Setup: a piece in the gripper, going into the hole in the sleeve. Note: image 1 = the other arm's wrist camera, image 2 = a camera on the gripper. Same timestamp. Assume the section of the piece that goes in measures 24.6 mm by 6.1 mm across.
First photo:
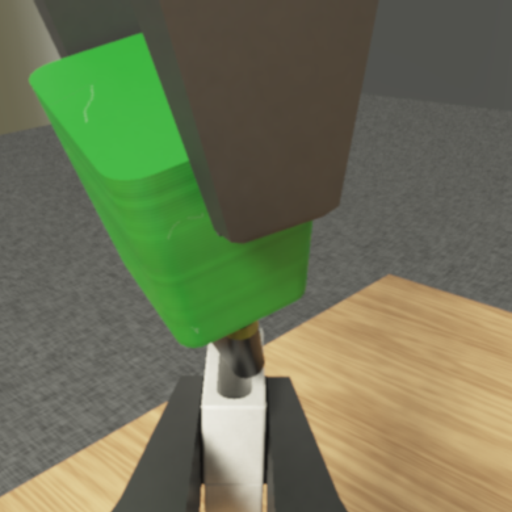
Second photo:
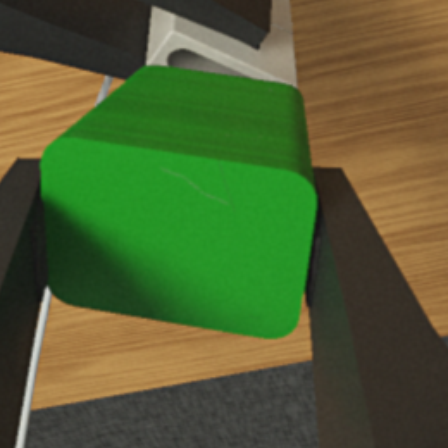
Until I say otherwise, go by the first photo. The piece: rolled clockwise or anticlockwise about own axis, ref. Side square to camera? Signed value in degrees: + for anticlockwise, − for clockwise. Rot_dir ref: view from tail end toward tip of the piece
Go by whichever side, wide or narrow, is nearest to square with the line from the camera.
18
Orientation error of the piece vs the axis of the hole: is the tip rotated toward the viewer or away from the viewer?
Away
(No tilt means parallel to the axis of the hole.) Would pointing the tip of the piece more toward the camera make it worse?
No
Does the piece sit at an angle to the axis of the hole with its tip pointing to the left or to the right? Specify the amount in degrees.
9 degrees right
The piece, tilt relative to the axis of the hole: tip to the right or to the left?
Right
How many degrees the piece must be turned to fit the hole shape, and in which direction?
28° clockwise
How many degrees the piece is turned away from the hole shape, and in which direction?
28° counterclockwise
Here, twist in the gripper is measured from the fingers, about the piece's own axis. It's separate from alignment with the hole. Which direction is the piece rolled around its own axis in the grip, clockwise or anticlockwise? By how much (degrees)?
1 degree clockwise
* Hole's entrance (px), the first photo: (235, 362)
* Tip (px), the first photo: (226, 338)
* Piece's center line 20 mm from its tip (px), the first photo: (207, 257)
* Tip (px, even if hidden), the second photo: (230, 91)
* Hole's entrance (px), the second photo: (223, 78)
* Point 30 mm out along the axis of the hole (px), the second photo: (222, 191)
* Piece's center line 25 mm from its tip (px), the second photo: (206, 154)
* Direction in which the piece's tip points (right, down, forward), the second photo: [0.14, -0.45, 0.88]
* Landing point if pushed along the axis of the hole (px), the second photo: (230, 74)
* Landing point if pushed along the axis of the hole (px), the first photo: (226, 360)
